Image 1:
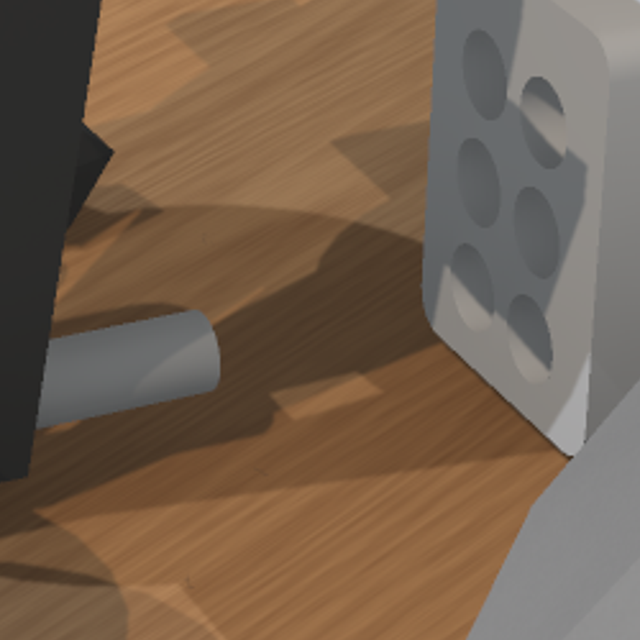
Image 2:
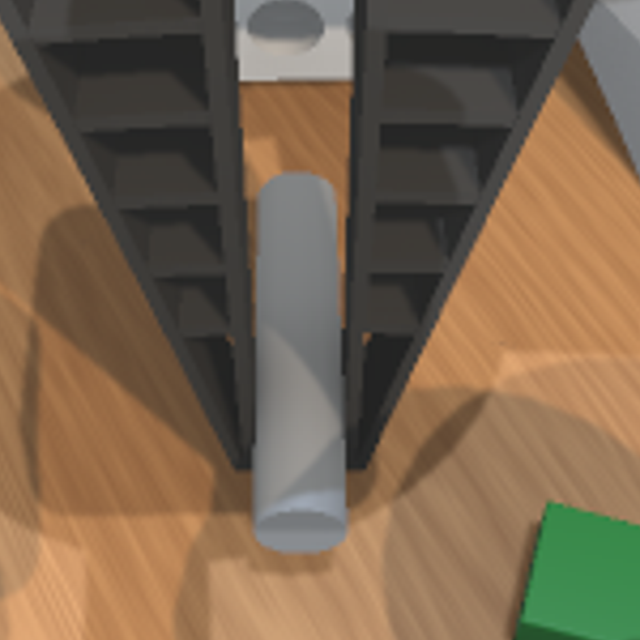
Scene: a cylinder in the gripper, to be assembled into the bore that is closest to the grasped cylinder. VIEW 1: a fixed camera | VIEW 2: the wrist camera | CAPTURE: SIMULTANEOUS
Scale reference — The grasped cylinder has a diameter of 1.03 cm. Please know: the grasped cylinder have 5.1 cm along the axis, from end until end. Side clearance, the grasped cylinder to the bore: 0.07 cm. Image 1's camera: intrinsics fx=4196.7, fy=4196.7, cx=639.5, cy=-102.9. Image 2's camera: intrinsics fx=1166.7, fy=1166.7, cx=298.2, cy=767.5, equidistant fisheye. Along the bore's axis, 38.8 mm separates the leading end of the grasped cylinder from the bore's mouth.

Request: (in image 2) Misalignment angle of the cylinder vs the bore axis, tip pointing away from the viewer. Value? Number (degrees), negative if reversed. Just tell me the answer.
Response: 0
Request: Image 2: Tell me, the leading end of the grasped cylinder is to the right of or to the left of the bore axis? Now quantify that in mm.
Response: 1.4 mm right
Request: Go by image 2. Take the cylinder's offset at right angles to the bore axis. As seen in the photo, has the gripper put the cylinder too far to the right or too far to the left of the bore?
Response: It has put it too far to the right.
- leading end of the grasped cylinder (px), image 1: [202, 350]
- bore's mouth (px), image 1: [472, 288]
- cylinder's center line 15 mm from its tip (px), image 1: [90, 374]
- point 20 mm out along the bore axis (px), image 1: [333, 317]
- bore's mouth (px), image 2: [285, 27]
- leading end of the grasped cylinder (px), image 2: [296, 198]
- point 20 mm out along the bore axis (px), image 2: [285, 109]
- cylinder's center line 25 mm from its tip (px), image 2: [298, 343]
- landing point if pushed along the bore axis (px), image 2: [294, 27]
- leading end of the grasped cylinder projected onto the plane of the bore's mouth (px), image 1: [477, 292]
